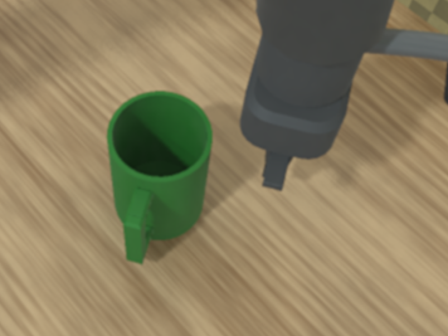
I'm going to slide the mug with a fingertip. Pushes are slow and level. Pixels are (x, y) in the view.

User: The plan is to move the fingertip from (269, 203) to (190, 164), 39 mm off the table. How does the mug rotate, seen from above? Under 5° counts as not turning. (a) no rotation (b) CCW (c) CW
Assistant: b

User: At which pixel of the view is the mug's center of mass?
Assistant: (156, 180)

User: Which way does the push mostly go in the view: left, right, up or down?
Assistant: left
